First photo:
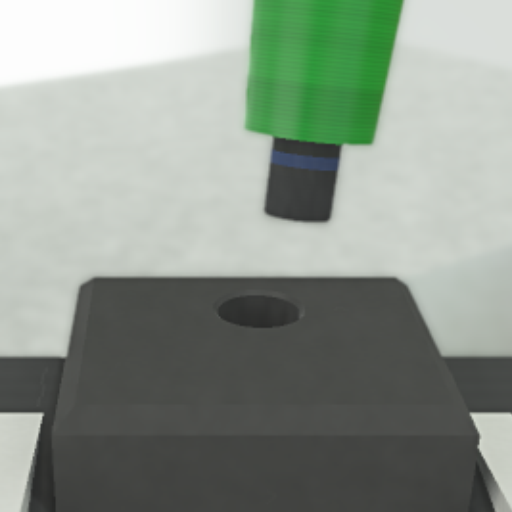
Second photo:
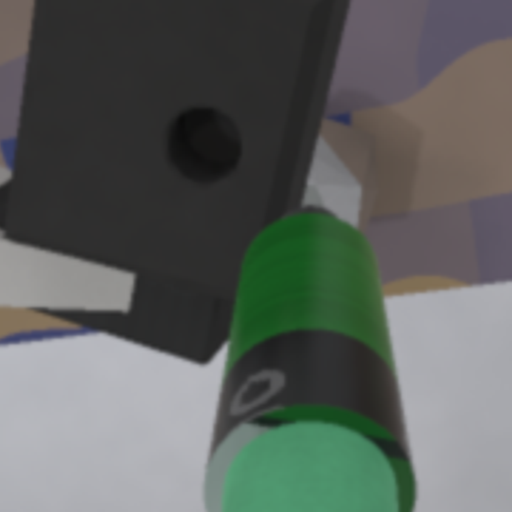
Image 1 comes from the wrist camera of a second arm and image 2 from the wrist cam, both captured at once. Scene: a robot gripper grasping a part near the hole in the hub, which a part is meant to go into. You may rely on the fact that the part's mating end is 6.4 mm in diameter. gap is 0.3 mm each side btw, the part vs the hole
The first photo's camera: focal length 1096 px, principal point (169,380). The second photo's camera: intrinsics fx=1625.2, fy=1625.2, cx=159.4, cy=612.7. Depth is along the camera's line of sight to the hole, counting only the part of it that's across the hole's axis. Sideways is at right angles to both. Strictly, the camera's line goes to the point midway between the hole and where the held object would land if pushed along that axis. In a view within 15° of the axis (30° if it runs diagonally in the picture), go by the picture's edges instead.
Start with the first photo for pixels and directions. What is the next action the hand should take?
Swing the part's back end 4.9 deg left and 11.3 deg closer to the camera, pivoting on its tip. Move the part 0.29 cm left and 1.22 cm closer to the camera. Then slide it straight in.
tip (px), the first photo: (296,217)
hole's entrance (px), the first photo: (258,308)
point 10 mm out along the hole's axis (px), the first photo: (263,195)
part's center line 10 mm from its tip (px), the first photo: (312,107)
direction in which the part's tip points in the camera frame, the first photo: [-0.11, 0.95, 0.30]
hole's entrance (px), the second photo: (203,147)
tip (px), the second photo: (309,236)
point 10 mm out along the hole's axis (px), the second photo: (179,179)
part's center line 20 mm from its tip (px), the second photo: (309,350)
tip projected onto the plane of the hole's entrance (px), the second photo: (316,222)
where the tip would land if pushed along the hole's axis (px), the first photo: (294,255)
